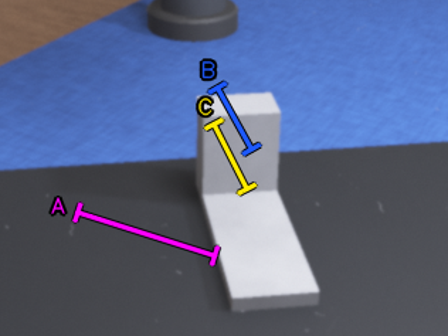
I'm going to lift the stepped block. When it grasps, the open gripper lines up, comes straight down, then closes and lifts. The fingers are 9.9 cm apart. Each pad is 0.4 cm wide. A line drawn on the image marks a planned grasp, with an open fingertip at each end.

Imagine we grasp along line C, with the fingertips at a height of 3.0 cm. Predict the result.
It's held firmly, and lifts cleanly.
